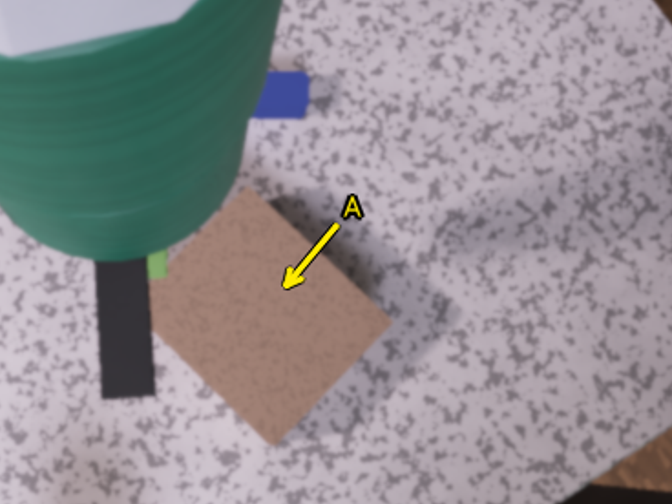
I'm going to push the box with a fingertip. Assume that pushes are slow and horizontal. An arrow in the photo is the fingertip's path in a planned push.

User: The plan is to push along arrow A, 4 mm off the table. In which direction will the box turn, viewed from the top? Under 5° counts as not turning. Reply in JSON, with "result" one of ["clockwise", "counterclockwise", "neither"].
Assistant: {"result": "neither"}
